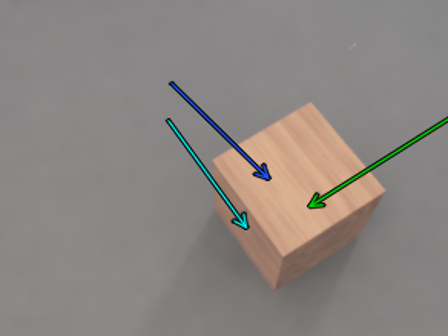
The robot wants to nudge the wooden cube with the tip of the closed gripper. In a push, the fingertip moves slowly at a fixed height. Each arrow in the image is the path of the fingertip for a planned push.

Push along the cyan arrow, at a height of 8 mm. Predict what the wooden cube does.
It slides, and turns counterclockwise by about 20° (seen from above).
